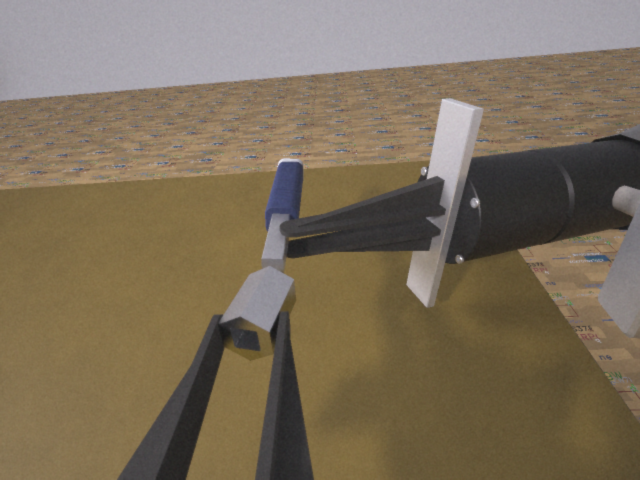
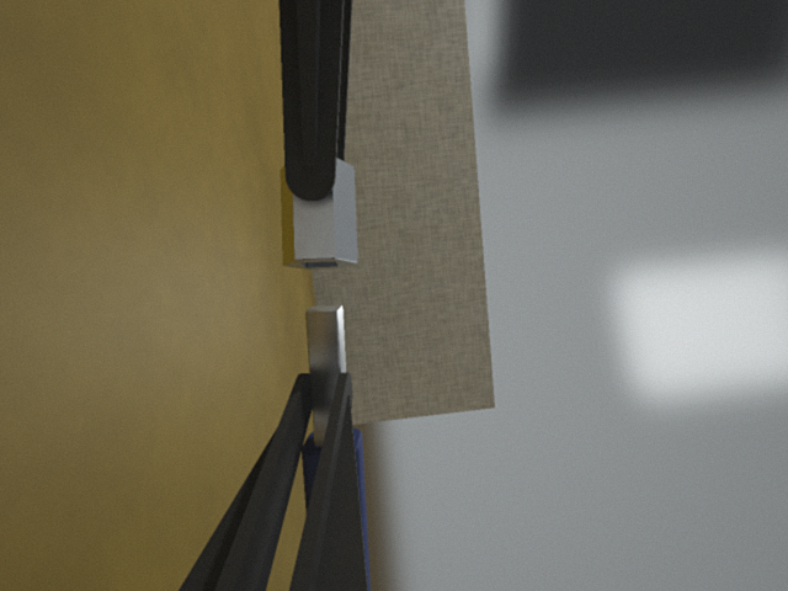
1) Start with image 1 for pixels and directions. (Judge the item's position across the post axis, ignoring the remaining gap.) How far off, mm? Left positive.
-1.7 mm

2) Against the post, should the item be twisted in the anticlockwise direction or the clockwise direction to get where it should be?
clockwise

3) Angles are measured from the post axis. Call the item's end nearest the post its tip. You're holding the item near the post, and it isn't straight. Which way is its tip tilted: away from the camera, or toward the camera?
toward

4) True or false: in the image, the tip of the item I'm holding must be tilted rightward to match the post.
False
